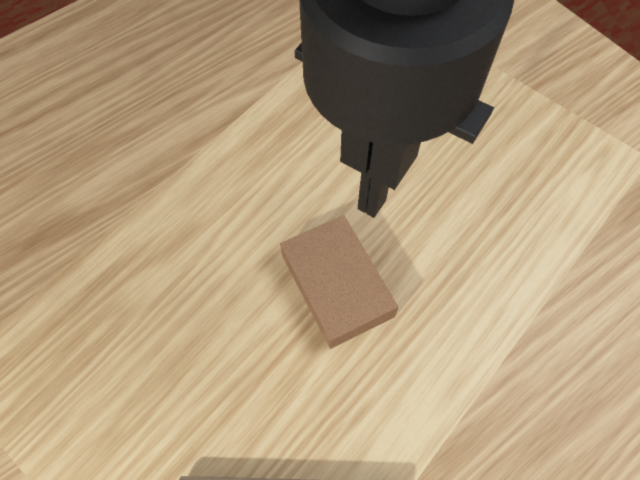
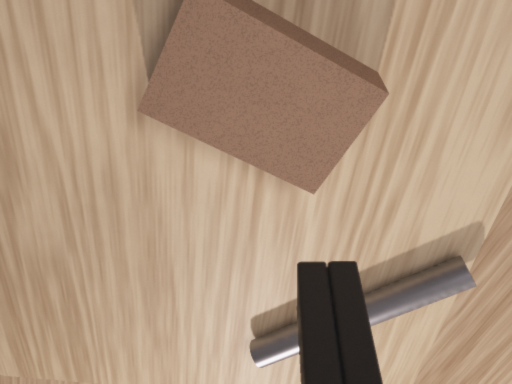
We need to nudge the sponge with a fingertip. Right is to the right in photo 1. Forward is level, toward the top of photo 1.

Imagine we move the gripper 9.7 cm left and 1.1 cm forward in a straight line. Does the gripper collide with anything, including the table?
No.
